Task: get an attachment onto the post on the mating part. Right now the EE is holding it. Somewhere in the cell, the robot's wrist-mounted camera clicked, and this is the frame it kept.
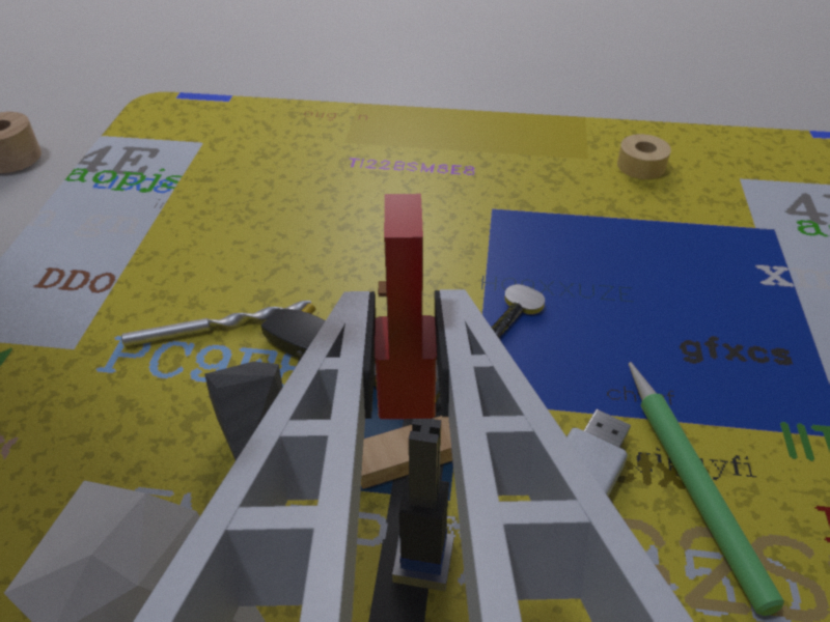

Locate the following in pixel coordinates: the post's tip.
(425, 429)

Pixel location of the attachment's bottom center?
(406, 397)

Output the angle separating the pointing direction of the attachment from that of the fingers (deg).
71.9°

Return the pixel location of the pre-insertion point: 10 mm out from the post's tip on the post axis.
(425, 401)

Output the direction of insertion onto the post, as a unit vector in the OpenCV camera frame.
[0.00, 0.72, 0.69]

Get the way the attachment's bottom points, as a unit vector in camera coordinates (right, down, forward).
[0.00, 0.72, 0.69]

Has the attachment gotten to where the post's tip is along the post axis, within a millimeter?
no

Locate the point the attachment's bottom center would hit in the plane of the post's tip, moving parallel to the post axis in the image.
(407, 473)

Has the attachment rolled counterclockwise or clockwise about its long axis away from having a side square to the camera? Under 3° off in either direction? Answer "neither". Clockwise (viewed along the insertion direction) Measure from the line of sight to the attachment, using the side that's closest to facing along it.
neither

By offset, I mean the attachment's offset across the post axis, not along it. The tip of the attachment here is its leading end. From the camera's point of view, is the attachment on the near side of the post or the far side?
The near side.

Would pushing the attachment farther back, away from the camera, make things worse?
No

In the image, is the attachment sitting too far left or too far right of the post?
Left

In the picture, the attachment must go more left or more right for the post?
More right

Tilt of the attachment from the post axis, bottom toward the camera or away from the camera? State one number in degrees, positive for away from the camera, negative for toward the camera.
0.0

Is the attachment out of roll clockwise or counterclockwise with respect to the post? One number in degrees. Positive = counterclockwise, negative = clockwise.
+11.9

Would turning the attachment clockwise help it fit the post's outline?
Yes.
